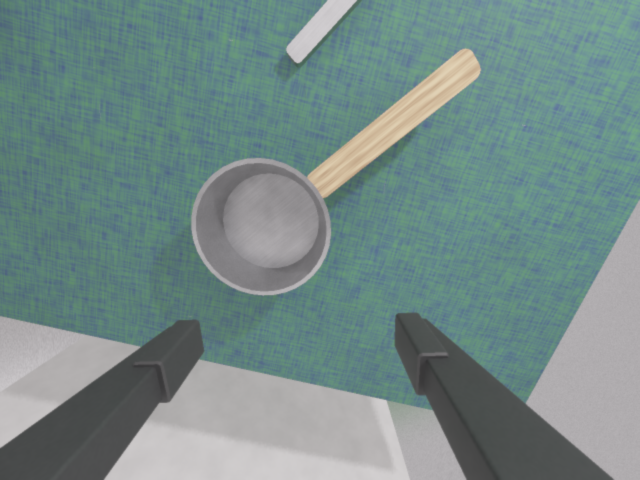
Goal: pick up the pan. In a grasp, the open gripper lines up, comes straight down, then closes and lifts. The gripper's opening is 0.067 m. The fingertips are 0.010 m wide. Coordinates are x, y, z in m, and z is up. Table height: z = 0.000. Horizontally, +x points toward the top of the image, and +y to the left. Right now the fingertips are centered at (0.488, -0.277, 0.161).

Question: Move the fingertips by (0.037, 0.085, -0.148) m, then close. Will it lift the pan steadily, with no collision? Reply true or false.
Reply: false

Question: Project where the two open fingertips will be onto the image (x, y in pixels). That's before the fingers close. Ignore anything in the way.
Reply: (180, 199) and (254, 196)

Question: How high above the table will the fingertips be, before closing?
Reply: 0.013 m

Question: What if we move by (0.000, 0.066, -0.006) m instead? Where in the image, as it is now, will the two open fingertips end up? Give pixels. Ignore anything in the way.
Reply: (35, 325) and (212, 320)

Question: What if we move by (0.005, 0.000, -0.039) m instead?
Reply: (237, 278) and (372, 273)
